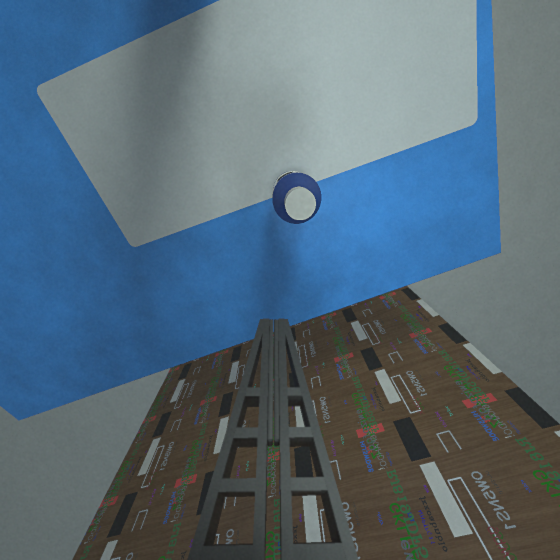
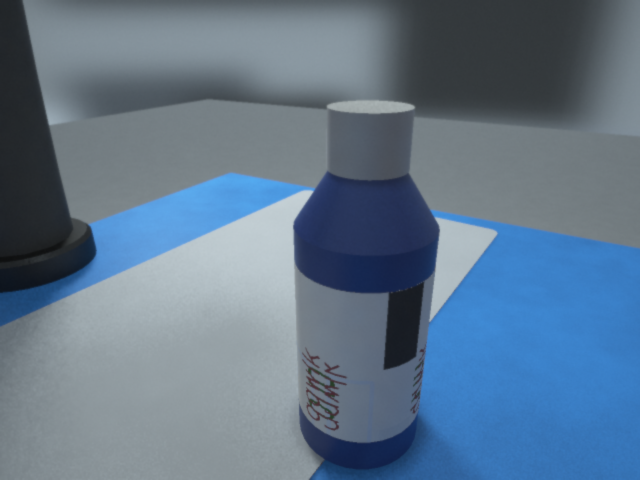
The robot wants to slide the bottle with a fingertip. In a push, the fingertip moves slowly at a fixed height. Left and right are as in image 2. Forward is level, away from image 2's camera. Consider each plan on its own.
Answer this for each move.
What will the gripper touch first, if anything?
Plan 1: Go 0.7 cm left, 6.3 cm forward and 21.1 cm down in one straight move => The bottle
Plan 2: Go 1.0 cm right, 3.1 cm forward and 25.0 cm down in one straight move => The bottle
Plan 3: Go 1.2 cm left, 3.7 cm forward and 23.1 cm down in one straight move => The bottle
